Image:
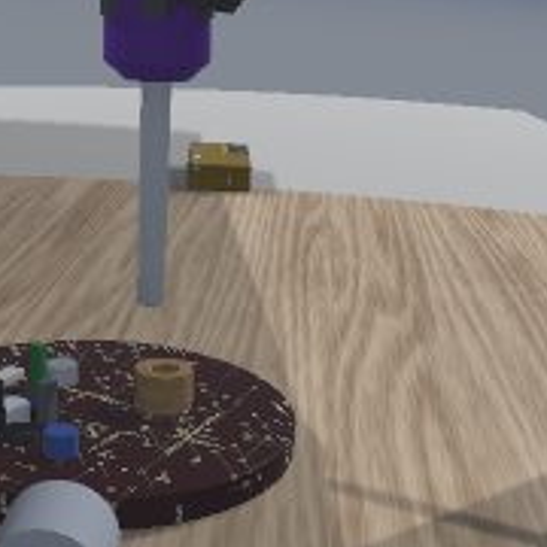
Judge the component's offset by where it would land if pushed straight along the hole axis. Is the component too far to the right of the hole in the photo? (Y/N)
N
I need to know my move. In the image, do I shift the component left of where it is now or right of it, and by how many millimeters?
Right of it, 2.7 mm
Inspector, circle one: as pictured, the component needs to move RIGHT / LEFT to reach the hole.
Right
